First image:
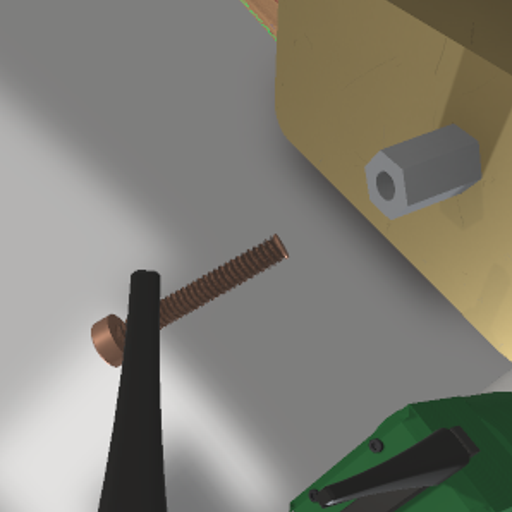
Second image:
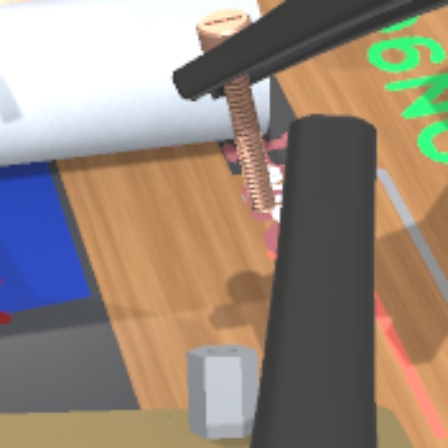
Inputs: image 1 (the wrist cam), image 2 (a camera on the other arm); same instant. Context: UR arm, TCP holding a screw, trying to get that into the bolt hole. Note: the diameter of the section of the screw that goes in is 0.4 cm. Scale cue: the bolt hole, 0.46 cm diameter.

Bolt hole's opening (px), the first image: (385, 185)
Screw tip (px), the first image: (282, 245)
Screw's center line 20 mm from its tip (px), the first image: (160, 314)
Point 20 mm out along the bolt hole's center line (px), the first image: (267, 230)
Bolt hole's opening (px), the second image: (222, 350)
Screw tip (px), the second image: (263, 206)
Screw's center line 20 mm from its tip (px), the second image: (237, 88)
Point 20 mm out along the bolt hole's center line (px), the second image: (217, 219)
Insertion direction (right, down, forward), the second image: [0.01, 0.96, 0.28]
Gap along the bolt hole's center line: 21 mm
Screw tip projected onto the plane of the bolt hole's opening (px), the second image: (266, 345)
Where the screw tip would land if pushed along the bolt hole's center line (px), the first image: (419, 193)
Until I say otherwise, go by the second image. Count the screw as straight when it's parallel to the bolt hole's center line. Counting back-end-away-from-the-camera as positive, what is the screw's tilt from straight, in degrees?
-27 degrees
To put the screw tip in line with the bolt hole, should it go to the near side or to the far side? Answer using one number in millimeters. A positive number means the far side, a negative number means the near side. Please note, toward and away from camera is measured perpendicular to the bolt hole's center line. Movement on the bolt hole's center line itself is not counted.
-4
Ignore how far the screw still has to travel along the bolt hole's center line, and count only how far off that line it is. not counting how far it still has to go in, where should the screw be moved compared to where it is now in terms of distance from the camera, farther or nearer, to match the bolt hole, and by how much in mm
nearer, 4 mm
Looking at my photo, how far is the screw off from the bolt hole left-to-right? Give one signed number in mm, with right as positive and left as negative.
+7 mm
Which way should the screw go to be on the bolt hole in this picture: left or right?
left
